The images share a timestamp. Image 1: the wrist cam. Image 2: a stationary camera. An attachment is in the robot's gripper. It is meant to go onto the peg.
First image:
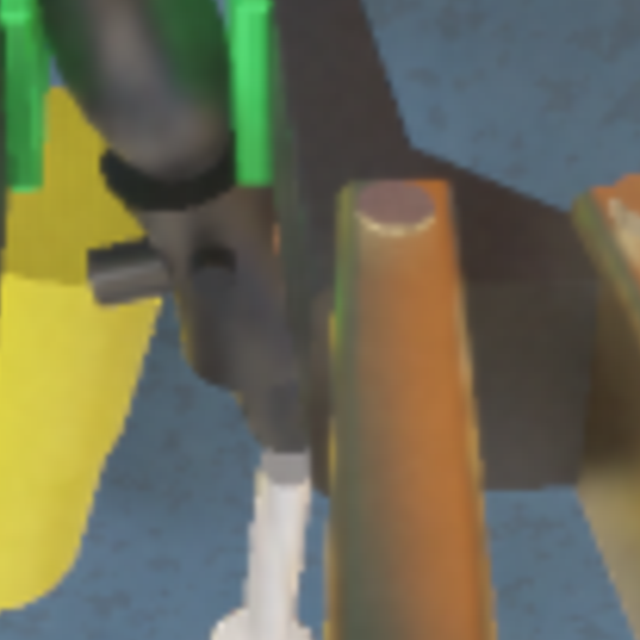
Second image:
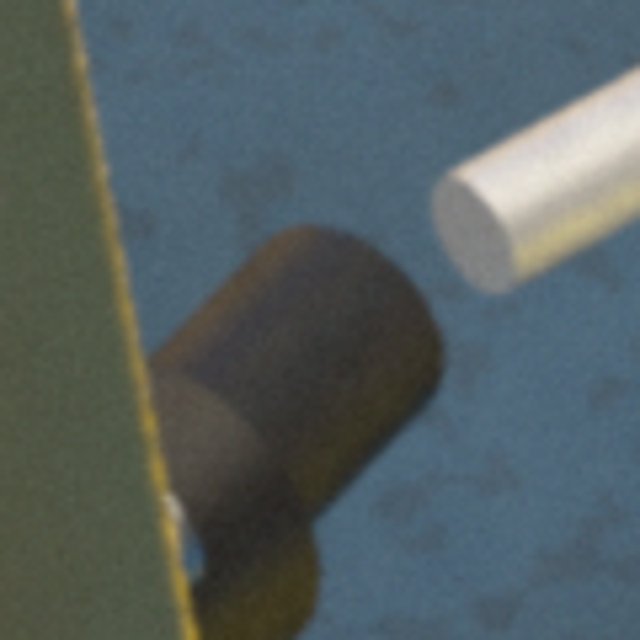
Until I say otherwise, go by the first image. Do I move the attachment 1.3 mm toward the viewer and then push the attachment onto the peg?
Not yet. Tilt the attachment's tail end 18.4 degrees to the right and 5.5 degrees away from the viewer, pivoting on its leading end. Then make that move, and slide it straight on.
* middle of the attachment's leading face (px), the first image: (295, 414)
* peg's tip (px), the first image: (287, 465)
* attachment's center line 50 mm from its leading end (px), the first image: (142, 49)
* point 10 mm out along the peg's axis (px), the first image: (295, 398)
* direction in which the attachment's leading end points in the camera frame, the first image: [0.29, 0.76, 0.58]
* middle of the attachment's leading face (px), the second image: (350, 319)
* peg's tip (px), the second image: (473, 235)
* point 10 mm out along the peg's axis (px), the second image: (281, 341)
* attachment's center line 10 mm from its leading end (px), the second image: (217, 454)
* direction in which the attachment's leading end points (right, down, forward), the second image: [0.49, -0.59, 0.64]
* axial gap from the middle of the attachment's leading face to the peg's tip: 6.2 mm
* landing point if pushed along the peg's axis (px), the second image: (468, 254)
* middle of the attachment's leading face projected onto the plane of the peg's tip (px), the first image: (290, 454)

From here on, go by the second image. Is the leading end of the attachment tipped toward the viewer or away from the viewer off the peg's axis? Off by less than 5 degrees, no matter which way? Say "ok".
away

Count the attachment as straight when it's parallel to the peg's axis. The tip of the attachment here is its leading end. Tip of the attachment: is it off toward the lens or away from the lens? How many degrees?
Away from the lens, 15.2°
